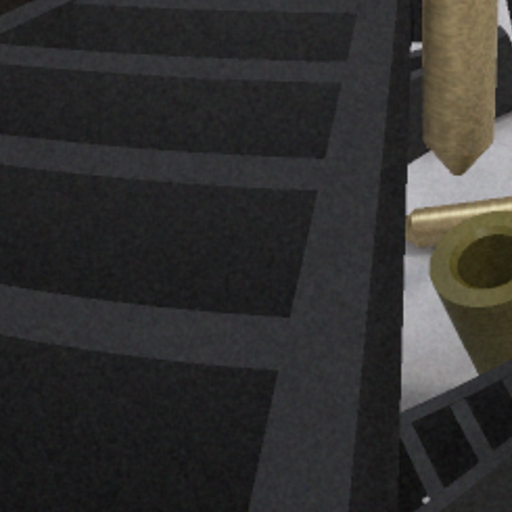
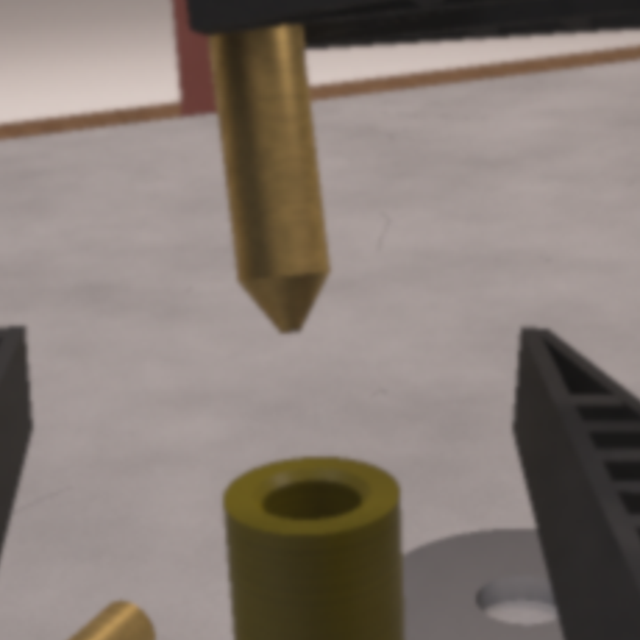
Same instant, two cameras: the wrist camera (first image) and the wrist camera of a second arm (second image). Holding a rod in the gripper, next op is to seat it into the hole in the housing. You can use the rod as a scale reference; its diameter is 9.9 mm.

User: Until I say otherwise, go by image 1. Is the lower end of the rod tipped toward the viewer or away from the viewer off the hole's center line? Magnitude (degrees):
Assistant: 6° toward
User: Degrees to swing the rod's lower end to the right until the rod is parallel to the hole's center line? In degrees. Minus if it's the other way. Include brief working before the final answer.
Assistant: Lower end at [457, 171]
20 mm back along its center line: [459, 47]
If it were straight, that would be at [416, 66]
The difference has a component of 47.7 px to the right
At about 7.61 px/mm, that's 47.7 / 7.61 = 6.3 mm
Its tail end leans asin(6.3 / 20) = 18° that way, so its lower end points to the left
Answer: +18
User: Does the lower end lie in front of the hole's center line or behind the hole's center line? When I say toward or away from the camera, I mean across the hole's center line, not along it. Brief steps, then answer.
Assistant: Image 1: lower end at [457, 171], hole at [489, 256]
Image 2: lower end at [290, 333], hole at [311, 493]
Let g be the gap along the axis, d the offset away from image 1's camera, and s the offset to the right in image 1
s ≈ 0.3 mm
In image 1 it looks 13.2 mm out along the axis: 0.66 g + 0.75 d = 13.2
In image 2 it looks -1.2 mm across the axis (right is positive): -0.99 d + 0.14 s = -1.2
Solving: g = 18.6 mm, d = 1.3 mm
Answer: behind
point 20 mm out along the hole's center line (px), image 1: [455, 171]
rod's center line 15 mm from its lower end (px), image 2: [273, 190]
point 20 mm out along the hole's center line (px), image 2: [301, 320]
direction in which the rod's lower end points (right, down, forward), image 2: [0.12, 0.99, 0.03]
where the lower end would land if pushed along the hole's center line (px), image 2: [299, 492]
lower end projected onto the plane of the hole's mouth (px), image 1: [489, 250]
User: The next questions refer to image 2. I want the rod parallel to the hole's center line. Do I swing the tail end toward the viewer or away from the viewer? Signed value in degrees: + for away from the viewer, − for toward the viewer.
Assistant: -19
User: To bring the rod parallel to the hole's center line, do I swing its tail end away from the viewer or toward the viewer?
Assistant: toward
